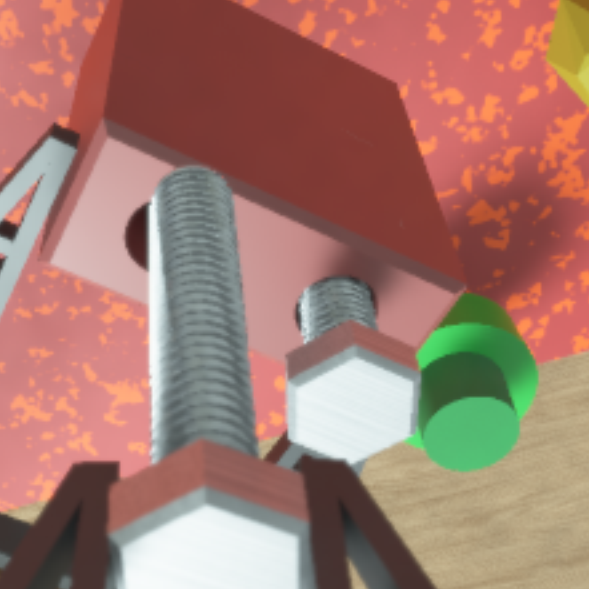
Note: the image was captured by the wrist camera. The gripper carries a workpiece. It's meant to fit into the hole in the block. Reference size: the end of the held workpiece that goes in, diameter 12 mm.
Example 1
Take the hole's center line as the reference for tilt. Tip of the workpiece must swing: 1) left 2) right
2
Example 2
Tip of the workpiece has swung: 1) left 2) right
1
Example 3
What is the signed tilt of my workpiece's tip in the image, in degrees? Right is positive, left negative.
-2°
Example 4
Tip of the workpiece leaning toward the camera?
Yes
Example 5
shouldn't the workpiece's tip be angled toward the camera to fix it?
no
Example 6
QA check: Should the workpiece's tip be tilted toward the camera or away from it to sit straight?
The tip should be tilted 2° away from the camera.
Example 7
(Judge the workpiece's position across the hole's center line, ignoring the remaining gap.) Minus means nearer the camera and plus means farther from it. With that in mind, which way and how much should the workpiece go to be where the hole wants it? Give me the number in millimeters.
+11.3 mm
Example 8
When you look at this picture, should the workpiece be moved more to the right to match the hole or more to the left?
left
